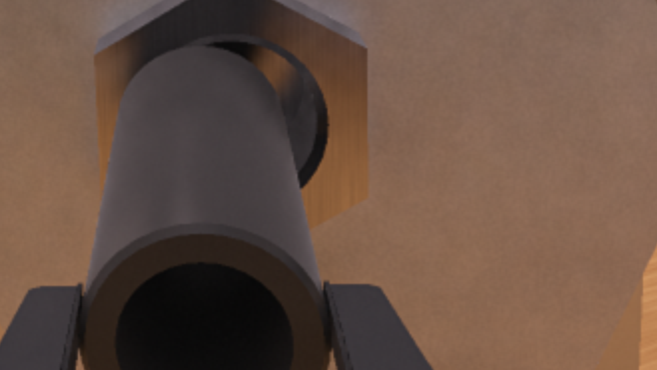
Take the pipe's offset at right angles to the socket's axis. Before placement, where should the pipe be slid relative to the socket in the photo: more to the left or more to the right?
It should be slid more to the right.
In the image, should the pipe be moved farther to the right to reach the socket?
Yes
